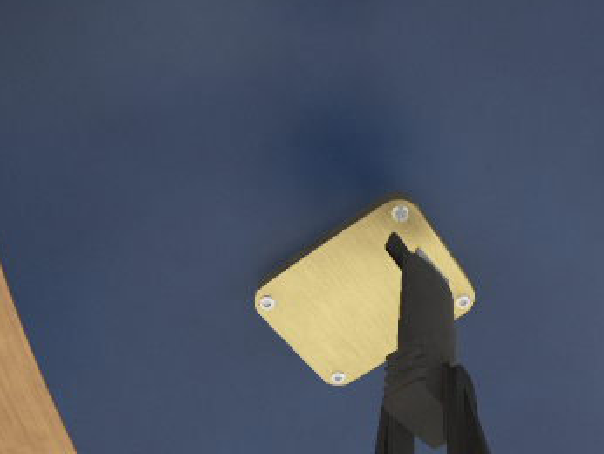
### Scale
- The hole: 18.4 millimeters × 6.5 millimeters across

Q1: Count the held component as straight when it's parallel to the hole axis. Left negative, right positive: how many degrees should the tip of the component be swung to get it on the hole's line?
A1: -10.5°

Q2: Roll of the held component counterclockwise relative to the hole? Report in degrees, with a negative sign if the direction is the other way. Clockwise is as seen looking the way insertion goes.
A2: 6.0

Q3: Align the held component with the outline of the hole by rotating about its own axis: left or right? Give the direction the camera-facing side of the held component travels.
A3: Right

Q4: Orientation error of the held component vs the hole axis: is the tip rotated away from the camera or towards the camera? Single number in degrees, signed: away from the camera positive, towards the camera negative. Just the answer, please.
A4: -3.8

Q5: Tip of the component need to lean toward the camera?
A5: No

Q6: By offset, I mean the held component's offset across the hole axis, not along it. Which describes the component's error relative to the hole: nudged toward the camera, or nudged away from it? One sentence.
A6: It's nudged toward the camera.

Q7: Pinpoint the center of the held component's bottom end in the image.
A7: [428, 267]

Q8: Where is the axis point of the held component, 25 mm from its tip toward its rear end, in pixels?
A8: [428, 317]

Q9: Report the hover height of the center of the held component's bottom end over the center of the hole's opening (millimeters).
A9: 18.5

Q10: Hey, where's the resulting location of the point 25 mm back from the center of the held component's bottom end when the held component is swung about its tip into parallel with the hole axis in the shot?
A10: [443, 309]
